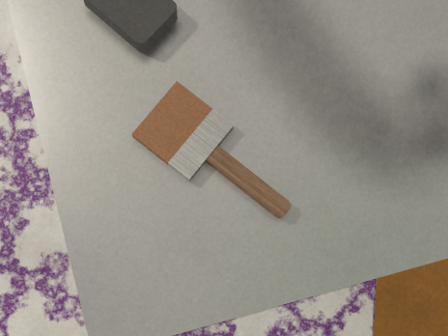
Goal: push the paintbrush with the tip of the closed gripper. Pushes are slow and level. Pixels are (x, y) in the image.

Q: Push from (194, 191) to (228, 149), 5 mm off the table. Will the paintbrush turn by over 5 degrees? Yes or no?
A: Yes
